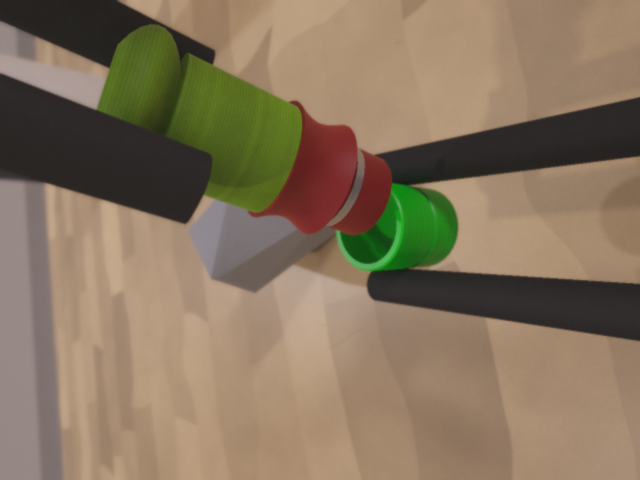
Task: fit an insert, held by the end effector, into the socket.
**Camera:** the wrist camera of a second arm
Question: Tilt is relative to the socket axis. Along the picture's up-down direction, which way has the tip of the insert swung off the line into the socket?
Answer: Downward

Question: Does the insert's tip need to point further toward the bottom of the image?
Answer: No

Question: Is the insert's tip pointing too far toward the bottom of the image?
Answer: Yes

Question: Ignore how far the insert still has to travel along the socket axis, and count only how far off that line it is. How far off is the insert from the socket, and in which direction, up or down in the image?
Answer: 6.4 mm up

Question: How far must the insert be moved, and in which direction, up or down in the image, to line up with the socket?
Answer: 6.4 mm down

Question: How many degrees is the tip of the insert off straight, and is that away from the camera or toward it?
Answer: 13°, toward the camera

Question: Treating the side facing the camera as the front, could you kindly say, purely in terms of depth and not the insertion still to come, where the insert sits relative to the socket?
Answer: In front of it
